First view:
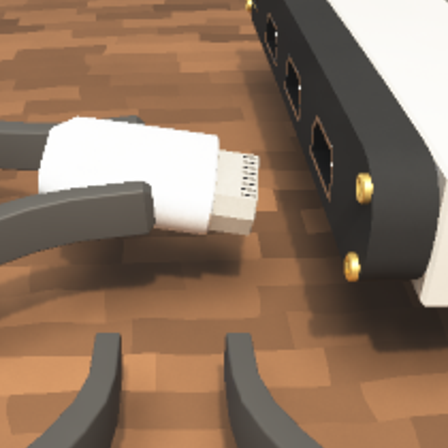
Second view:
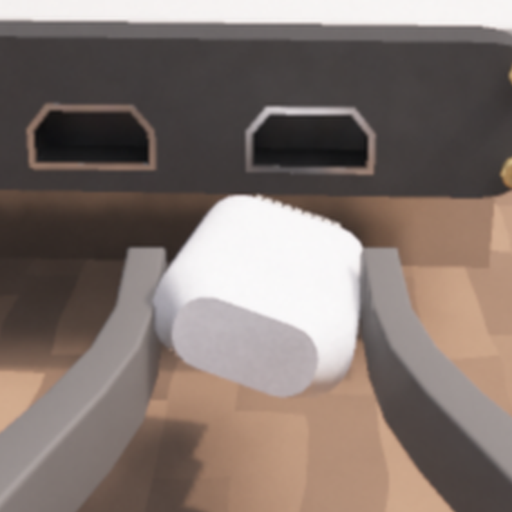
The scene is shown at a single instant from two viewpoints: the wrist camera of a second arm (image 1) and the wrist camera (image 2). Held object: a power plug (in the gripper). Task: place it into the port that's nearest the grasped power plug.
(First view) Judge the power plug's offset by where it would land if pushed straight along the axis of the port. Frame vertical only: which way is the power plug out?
Toward the bottom

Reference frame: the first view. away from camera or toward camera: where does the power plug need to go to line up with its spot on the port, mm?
toward camera, 8.9 mm

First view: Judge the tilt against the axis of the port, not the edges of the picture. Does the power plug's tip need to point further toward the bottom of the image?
No
